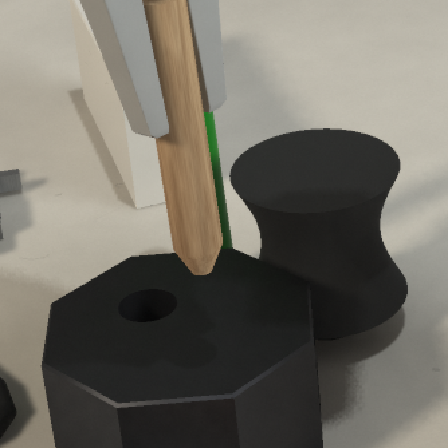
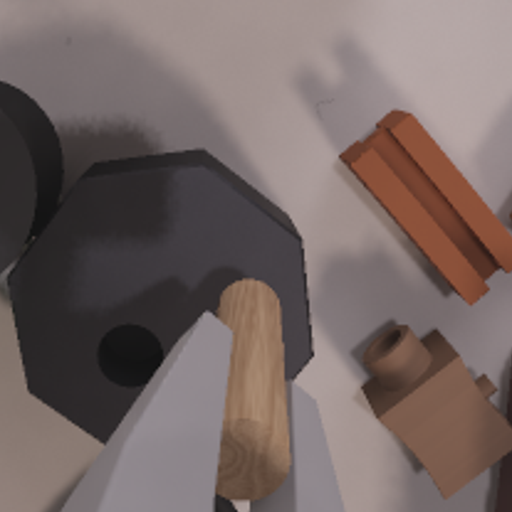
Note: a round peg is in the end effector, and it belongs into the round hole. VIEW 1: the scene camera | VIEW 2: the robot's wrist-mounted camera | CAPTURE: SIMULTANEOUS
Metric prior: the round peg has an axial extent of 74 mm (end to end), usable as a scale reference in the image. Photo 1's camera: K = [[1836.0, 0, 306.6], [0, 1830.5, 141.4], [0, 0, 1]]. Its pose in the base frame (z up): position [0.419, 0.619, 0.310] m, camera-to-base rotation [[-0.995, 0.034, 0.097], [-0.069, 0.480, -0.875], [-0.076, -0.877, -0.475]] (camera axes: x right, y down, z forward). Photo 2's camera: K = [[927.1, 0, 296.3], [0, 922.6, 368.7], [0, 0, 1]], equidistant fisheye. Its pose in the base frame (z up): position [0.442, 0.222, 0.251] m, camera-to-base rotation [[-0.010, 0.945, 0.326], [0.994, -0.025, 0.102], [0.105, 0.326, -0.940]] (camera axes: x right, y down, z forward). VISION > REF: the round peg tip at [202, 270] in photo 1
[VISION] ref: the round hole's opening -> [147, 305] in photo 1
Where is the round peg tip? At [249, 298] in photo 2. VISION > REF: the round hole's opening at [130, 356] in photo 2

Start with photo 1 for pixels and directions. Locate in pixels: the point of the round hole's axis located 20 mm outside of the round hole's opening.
[138, 243]

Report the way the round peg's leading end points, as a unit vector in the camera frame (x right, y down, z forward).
[0.11, 0.90, 0.41]

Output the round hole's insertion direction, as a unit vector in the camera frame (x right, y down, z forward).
[0.08, 0.88, 0.48]

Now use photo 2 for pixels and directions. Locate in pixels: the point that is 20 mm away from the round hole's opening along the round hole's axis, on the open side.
[124, 384]

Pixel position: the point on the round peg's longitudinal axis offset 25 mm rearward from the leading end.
[247, 338]

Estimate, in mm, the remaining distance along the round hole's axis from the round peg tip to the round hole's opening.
28.3 mm

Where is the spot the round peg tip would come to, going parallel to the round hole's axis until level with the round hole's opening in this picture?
[242, 268]

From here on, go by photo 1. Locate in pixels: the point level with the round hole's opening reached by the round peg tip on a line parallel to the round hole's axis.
[213, 362]

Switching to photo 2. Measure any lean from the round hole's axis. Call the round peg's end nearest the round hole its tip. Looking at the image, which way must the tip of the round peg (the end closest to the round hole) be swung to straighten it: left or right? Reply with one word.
left

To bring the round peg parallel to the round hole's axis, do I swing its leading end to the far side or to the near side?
far side

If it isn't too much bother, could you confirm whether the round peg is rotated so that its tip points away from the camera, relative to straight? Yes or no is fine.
No

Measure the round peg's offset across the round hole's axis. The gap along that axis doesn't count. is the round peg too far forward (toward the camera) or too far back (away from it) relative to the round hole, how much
too far forward, 22.9 mm

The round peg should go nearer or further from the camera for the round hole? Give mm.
Further, 22.9 mm.

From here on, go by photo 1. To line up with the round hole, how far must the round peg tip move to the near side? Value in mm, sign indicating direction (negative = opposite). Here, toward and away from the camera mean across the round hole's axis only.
-31.4

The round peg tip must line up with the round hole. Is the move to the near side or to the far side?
far side

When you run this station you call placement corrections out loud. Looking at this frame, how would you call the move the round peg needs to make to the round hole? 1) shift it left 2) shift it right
1
